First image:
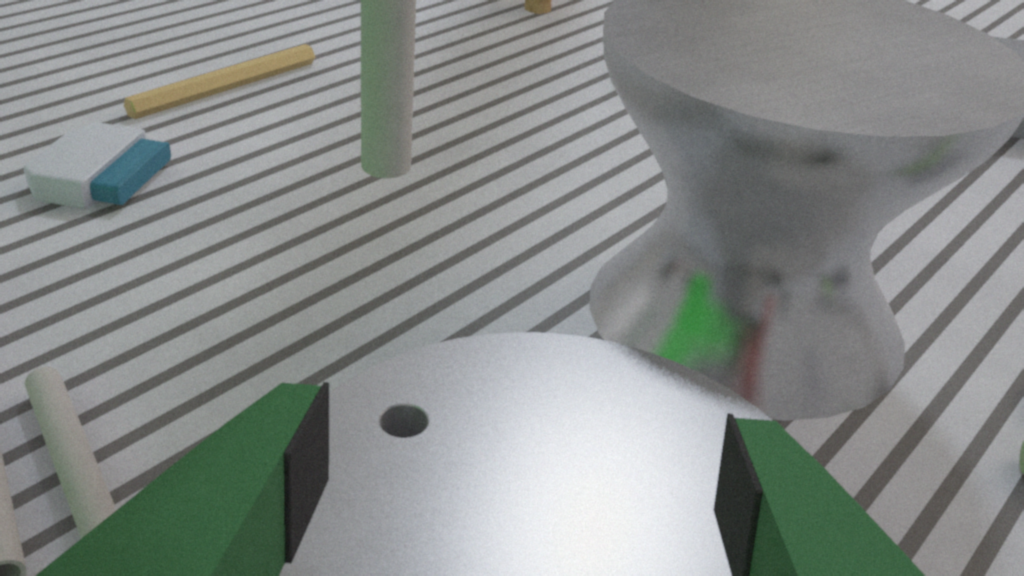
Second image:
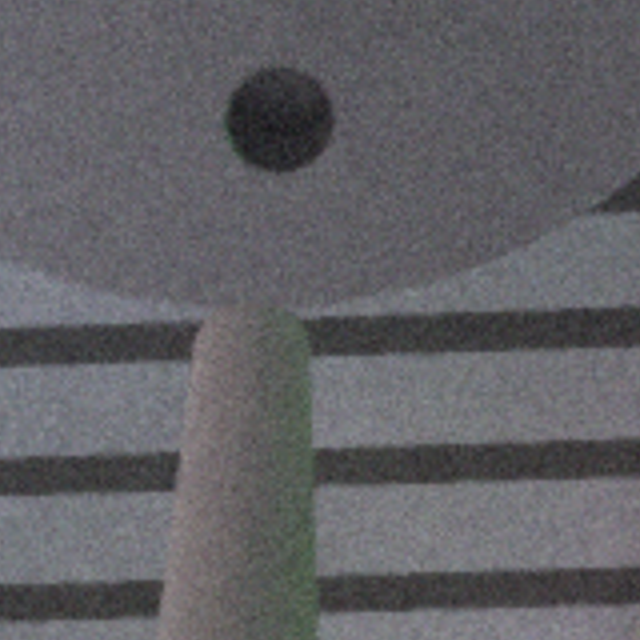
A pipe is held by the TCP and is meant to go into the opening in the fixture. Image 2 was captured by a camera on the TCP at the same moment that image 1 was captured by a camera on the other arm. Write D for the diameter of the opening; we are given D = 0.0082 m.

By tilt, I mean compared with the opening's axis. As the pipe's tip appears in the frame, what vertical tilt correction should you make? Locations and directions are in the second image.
Tip tilted up

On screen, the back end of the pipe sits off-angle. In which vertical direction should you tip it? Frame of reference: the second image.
Down

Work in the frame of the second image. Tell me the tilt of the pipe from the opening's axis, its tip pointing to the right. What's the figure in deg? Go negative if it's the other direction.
-1

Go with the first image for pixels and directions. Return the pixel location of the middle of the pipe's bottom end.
(386, 165)

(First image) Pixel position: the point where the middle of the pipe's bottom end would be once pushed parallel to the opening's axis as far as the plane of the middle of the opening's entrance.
(387, 401)

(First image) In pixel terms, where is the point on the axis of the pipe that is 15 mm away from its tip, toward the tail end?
(387, 71)

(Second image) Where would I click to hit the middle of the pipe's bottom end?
(251, 356)

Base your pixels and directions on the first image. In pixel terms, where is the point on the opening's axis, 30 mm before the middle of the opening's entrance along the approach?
(405, 275)

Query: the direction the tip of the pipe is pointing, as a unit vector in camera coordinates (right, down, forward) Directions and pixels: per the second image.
[0.03, -0.27, 0.96]

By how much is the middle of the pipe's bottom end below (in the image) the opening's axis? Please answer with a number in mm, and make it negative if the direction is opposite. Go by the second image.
+6

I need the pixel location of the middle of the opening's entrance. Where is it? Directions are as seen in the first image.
(404, 420)

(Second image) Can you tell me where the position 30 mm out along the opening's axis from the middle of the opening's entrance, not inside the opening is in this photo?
(273, 211)

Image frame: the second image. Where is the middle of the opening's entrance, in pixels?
(280, 121)

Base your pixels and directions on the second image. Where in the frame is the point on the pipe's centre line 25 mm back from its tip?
(246, 462)

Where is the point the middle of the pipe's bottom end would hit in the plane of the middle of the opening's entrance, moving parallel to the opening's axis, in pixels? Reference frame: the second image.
(267, 192)
